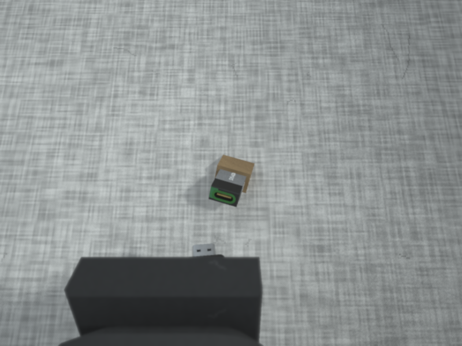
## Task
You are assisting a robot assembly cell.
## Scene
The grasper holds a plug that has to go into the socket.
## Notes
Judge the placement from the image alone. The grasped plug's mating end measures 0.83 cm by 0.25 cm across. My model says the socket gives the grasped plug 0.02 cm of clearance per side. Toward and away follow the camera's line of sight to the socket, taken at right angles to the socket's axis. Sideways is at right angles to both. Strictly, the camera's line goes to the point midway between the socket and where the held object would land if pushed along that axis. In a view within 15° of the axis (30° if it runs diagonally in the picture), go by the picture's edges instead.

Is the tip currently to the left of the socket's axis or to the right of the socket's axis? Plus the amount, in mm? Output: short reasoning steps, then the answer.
Tip at (203, 246), socket at (223, 196)
Gap along the axis ≈ 35.1 mm
Pushed straight in, it lands at (226, 196)
Its miss has a component of 1.9 px right
Scale that way ≈ 2.24 px/mm
Offset = 1.9 / 2.24 = 0.8 mm
Answer: Right, 0.8 mm

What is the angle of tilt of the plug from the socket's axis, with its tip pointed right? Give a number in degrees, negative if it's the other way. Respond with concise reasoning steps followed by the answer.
Tip at (203, 246)
10 mm back along its center line: (205, 267)
If it were straight, that would be at (195, 265)
The difference has a component of 10.0 px right
At about 2.99 px/mm, that's 10.0 / 2.99 = 3.3 mm
Its rear end leans asin(3.3 / 10) = 19° that way, so its tip points left
Answer: -19

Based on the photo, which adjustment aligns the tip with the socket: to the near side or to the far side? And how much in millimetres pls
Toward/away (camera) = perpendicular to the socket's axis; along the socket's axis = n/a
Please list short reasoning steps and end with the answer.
Tip at (203, 246), socket at (223, 196)
Gap along the axis ≈ 35.1 mm
Pushed straight in, it lands at (226, 196)
Its miss has a component of 1.7 px to the near side
Scale that way ≈ 1.85 px/mm
Offset = 1.7 / 1.85 = 0.9 mm
Answer: Far side, 0.9 mm

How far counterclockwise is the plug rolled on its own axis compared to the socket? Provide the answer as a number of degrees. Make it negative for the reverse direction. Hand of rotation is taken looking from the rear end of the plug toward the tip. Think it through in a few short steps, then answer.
Across its tip, its midline runs from (192, 247) to (215, 245)
Matched to the socket, that would run from (192, 245) to (214, 246)
So it's rolled about 11° counterclockwise
Answer: 11

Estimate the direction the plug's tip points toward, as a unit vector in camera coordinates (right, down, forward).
[-0.11, -0.54, 0.83]
